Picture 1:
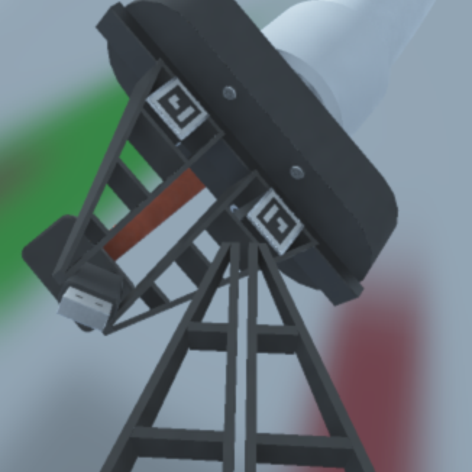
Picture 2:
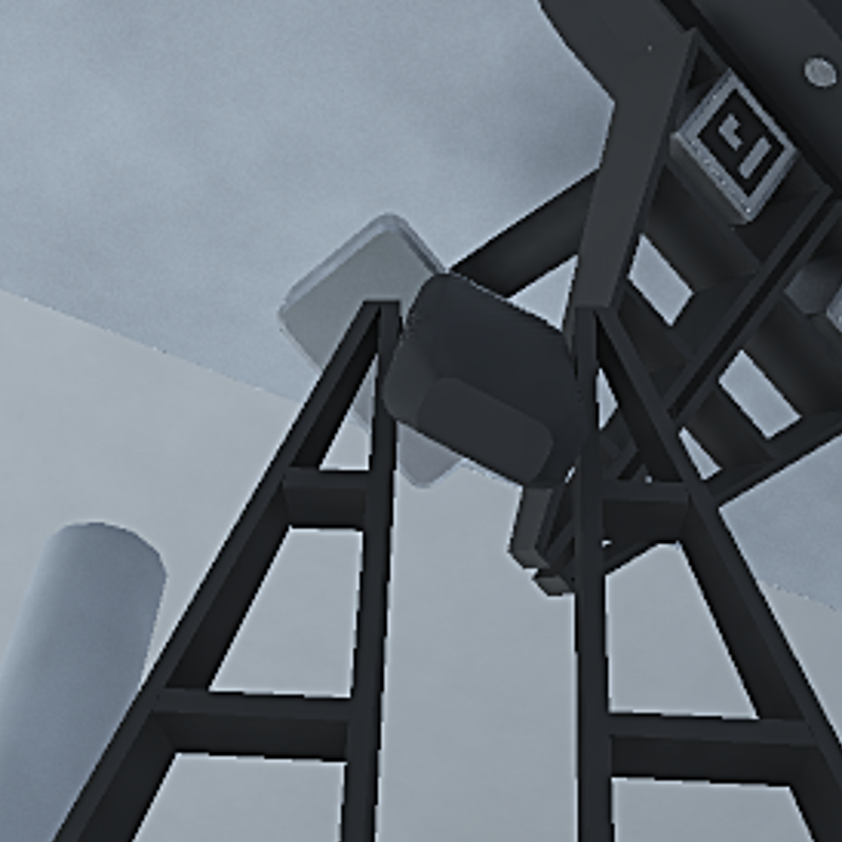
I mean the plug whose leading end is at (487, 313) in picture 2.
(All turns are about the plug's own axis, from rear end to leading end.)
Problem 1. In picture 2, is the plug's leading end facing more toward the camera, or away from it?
away
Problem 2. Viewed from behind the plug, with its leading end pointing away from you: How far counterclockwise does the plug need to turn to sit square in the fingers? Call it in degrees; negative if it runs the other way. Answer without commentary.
26.3
